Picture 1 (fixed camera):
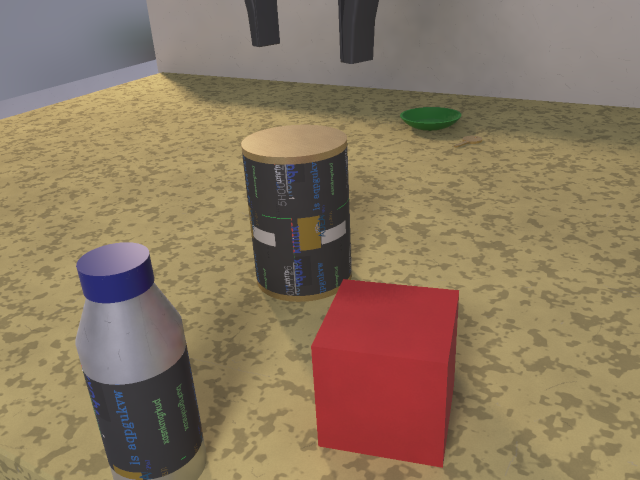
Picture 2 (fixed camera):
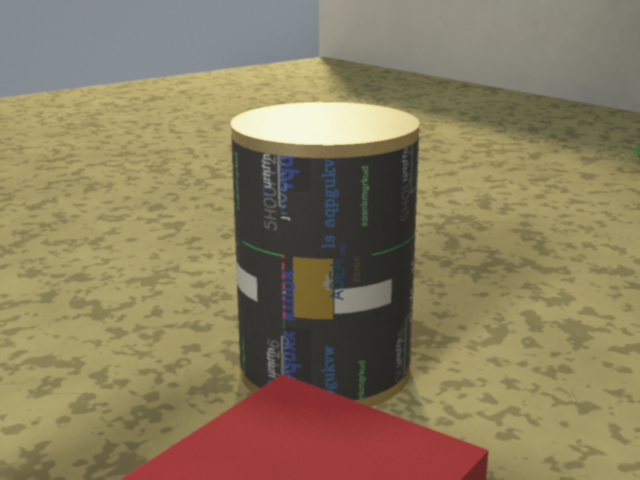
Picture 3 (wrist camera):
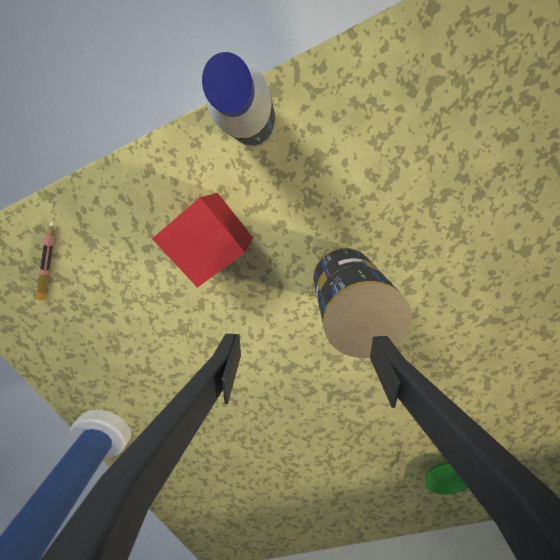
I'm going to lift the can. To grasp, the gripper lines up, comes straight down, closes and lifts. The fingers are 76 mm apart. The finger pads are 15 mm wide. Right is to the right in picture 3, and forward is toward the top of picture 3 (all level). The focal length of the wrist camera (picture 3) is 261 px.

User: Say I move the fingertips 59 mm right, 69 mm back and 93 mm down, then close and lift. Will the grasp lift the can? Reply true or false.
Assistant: false

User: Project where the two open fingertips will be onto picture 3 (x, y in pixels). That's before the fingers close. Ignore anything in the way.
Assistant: [318, 347] and [394, 348]

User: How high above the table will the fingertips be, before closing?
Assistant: 86 mm
